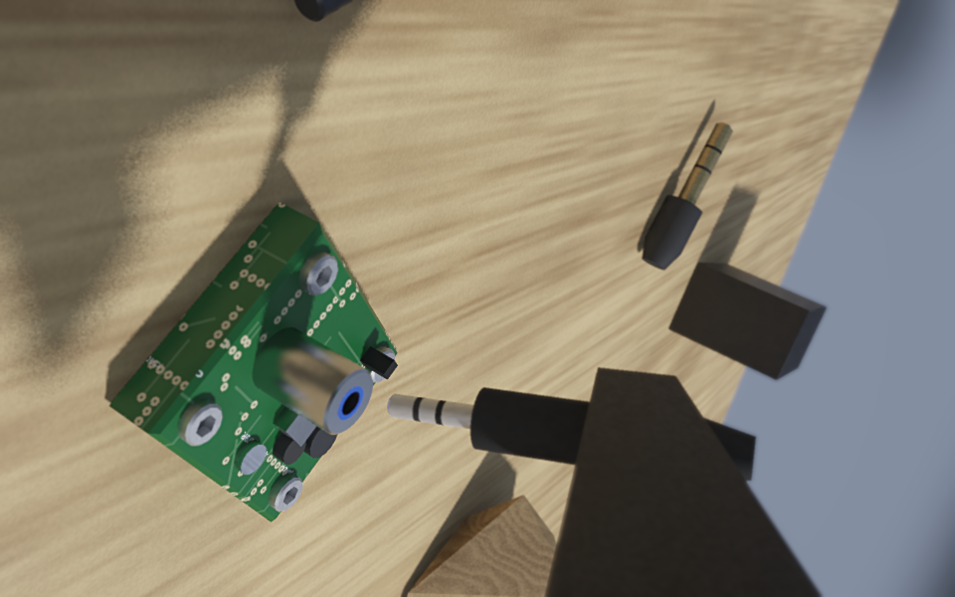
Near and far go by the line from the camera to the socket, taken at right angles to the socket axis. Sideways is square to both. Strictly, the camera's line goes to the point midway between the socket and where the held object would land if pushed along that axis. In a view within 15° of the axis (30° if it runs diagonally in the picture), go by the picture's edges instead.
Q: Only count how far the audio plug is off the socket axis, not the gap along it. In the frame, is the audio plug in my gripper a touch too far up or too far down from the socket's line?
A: up
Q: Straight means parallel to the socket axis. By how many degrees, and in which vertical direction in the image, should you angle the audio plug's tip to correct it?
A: 20° up
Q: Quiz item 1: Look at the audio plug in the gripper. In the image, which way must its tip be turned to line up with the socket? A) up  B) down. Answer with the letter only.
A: A
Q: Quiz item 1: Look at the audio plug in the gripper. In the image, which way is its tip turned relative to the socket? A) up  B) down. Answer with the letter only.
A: B
